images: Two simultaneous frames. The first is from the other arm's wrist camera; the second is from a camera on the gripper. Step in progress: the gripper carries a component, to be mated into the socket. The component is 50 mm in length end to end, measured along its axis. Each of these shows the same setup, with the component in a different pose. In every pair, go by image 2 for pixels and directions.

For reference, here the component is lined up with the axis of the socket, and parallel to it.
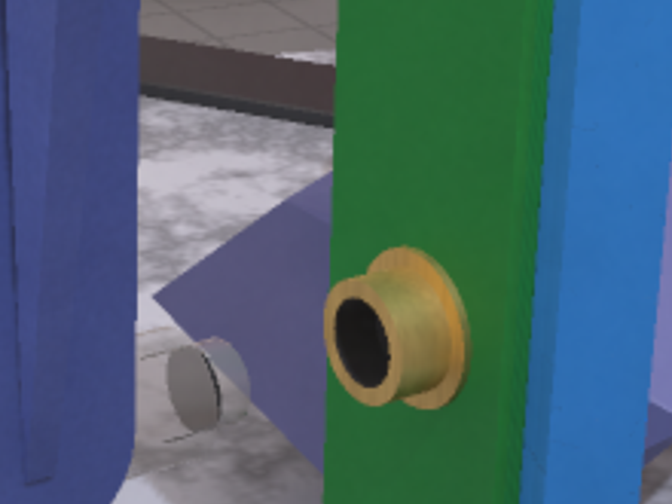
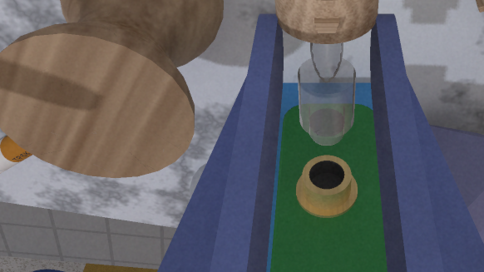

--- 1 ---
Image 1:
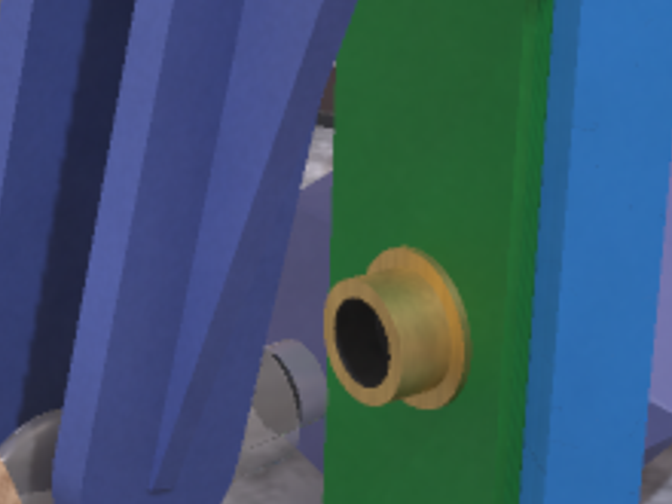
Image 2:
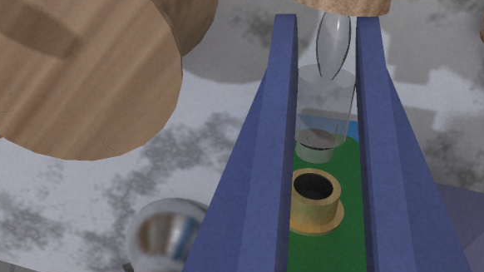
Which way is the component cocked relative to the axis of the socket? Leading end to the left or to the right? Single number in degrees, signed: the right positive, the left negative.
1

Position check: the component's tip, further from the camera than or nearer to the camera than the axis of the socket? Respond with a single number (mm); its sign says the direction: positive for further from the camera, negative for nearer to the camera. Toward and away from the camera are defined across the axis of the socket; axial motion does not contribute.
1.5

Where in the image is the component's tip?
[313, 153]

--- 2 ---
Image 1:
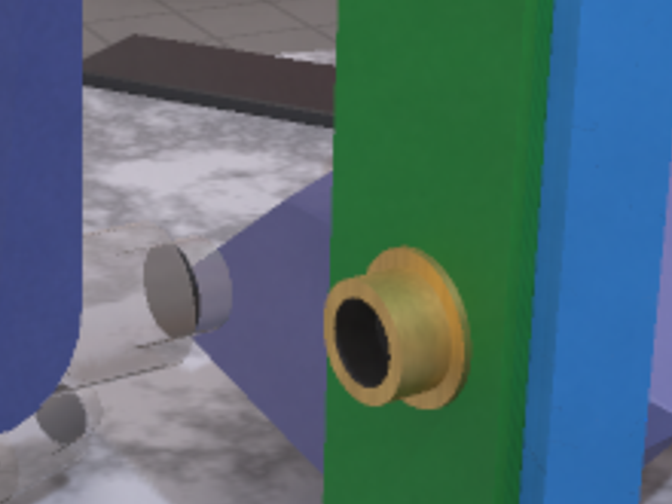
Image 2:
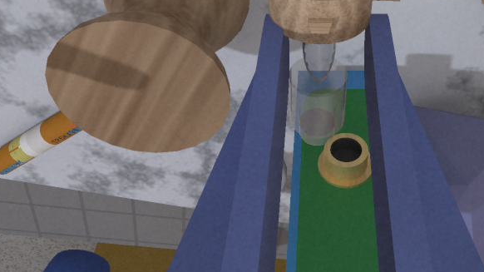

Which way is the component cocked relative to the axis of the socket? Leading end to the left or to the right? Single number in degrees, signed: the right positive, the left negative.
-2

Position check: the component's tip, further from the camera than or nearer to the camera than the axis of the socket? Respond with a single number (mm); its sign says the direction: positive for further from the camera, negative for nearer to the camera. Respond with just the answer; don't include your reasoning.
-16.2

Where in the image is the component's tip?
[316, 132]

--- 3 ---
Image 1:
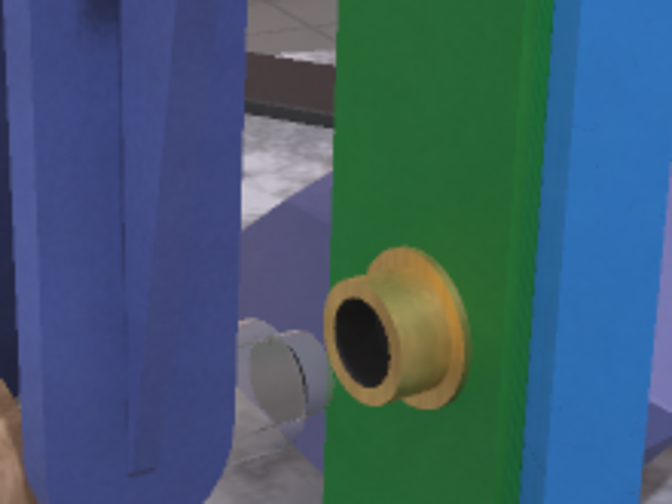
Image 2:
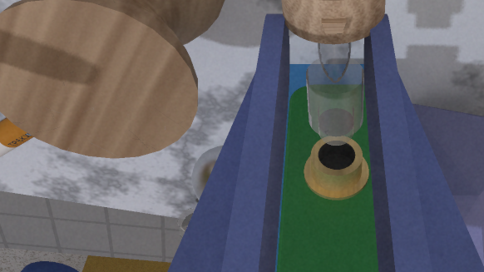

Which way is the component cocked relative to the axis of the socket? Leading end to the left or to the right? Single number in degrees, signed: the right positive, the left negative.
1

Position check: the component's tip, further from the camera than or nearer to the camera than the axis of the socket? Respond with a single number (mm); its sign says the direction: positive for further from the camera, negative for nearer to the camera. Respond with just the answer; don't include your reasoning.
1.5

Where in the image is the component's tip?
[336, 132]

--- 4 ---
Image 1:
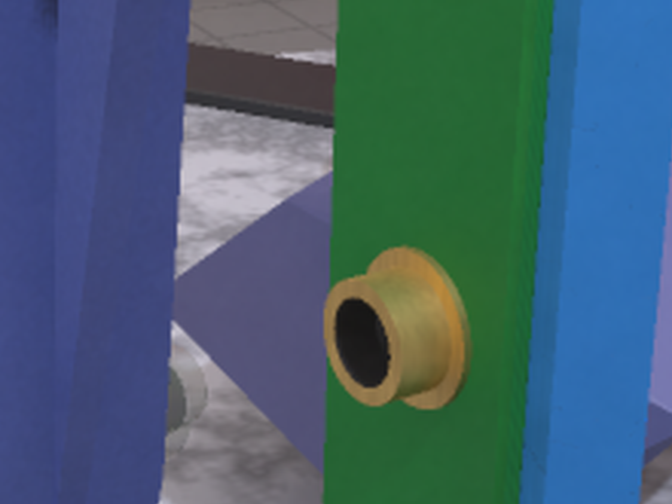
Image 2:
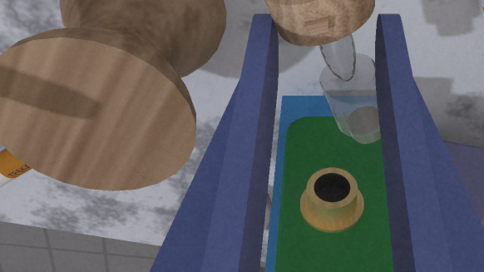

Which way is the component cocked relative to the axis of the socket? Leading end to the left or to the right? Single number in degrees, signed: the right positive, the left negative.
17

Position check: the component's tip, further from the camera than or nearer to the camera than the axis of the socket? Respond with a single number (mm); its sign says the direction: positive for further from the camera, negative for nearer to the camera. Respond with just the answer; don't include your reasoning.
4.7

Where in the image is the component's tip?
[368, 130]

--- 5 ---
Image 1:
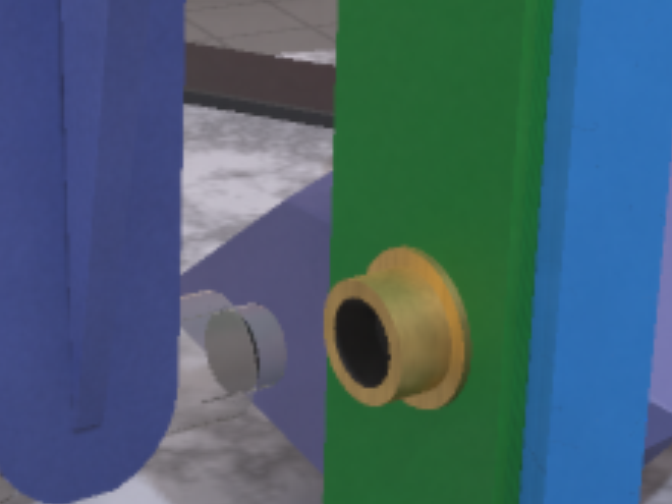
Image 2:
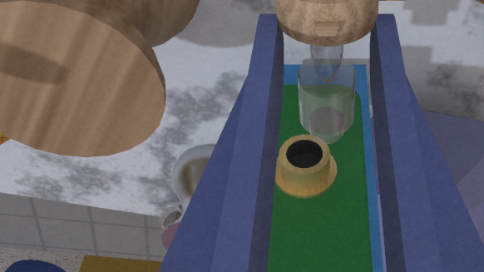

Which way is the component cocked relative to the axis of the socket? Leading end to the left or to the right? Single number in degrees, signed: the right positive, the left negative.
0

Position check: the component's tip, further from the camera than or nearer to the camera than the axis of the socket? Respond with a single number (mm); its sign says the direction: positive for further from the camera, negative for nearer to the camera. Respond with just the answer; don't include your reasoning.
0.3

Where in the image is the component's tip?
[326, 130]
